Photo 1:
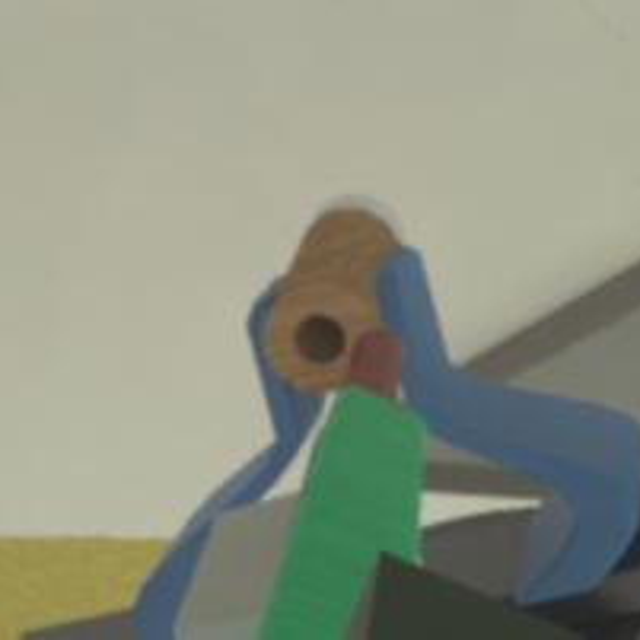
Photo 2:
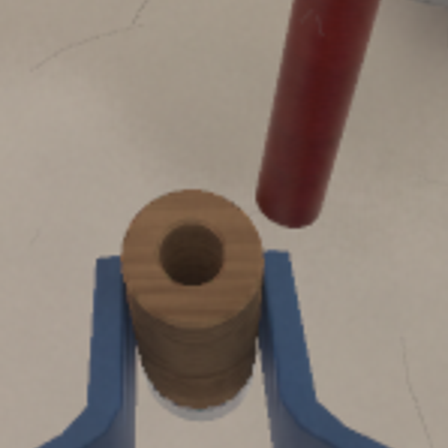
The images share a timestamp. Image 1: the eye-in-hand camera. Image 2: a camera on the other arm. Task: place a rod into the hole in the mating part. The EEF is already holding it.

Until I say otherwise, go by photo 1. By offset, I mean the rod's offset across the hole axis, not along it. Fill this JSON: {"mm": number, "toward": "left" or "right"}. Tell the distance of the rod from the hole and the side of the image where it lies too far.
{"mm": 7.7, "toward": "right"}

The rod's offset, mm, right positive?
7.7 mm

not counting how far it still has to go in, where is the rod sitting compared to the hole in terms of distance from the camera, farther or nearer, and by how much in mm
nearer, 6.0 mm

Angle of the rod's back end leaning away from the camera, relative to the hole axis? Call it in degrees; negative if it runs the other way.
-9
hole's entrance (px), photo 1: (319, 341)
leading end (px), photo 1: (378, 352)
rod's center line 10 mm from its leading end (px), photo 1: (372, 382)
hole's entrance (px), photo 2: (191, 252)
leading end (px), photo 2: (287, 201)
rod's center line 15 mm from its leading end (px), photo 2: (313, 93)
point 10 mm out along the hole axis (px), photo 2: (188, 203)
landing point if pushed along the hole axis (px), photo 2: (283, 242)
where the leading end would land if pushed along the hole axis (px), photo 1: (388, 319)
